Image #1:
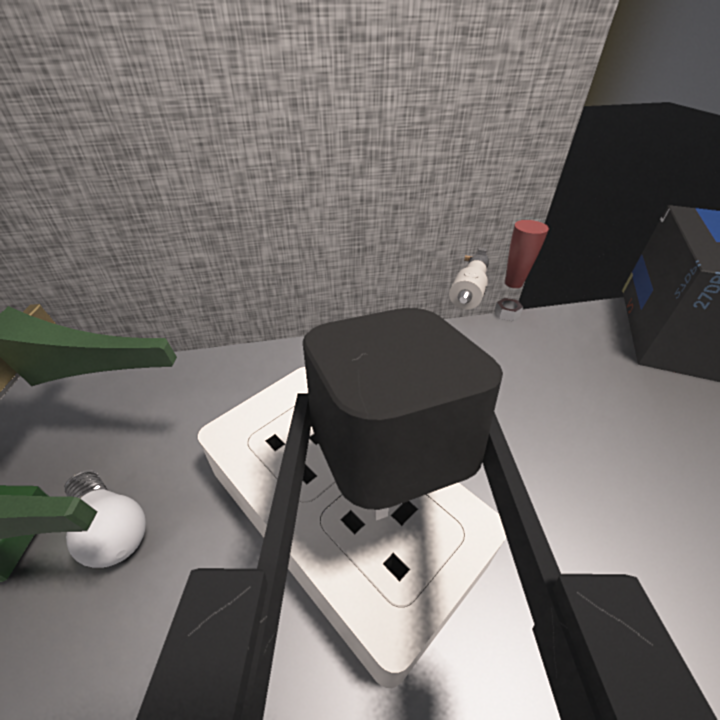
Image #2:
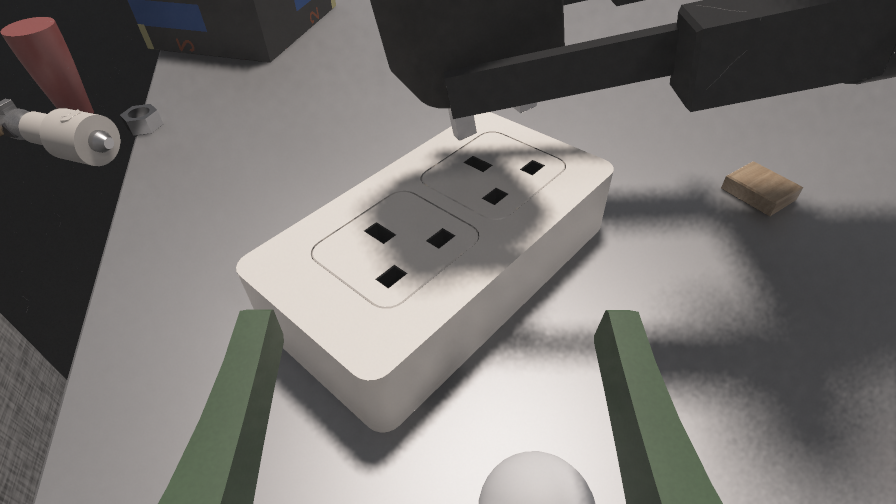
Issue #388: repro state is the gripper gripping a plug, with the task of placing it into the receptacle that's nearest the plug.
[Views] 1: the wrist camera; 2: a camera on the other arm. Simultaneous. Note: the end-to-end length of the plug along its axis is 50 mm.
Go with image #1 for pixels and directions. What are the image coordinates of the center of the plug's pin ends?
[389, 475]
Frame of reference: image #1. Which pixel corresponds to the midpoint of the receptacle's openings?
[391, 525]
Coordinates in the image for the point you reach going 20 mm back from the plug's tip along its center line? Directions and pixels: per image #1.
[391, 432]
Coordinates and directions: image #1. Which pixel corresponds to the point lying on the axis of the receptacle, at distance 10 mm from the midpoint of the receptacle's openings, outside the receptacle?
[392, 513]
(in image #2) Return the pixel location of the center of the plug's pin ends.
[481, 109]
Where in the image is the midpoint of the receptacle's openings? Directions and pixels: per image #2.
[493, 171]
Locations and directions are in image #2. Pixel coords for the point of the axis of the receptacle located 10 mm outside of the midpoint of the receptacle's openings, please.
[494, 148]
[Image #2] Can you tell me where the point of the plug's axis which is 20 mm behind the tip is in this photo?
[472, 51]
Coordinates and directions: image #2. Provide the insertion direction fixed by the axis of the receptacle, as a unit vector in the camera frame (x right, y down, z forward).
[0.04, 0.71, 0.71]
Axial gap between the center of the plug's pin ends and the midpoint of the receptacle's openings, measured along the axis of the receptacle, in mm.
27 mm
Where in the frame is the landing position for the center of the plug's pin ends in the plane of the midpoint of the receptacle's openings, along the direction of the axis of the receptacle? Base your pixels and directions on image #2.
[480, 175]
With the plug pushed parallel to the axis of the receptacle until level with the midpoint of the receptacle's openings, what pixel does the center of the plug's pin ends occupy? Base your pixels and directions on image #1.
[385, 512]
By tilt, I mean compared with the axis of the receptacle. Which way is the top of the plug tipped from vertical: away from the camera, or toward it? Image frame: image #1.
away
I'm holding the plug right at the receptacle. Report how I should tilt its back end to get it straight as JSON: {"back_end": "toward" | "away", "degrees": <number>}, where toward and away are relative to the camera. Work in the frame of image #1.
{"back_end": "toward", "degrees": 9.0}
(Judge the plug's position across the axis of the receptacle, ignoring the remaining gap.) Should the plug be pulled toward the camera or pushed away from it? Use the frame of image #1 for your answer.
pulled
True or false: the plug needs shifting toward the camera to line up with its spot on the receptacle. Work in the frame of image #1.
True
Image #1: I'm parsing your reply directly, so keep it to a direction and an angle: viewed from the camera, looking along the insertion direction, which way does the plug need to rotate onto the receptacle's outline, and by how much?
counterclockwise 22.1°
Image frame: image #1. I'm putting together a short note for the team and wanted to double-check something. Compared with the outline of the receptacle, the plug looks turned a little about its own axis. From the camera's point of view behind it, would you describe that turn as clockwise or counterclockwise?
Clockwise
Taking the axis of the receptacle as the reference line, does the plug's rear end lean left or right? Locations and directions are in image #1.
Left
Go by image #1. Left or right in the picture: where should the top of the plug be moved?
Right
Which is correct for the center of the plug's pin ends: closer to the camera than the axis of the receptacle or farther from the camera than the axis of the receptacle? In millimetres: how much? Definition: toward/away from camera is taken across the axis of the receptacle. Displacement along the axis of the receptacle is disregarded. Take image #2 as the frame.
2 mm closer
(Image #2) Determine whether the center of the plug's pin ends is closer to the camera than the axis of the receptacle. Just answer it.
Yes
